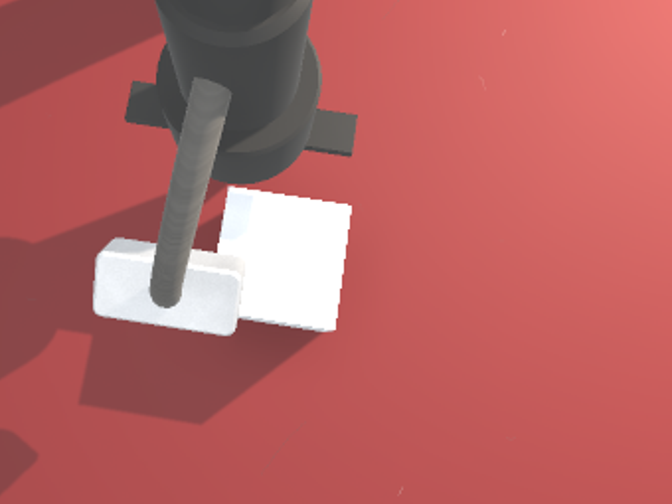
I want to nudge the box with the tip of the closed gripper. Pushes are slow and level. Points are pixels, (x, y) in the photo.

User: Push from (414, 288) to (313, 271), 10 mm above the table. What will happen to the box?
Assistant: It slides along with almost no turn.
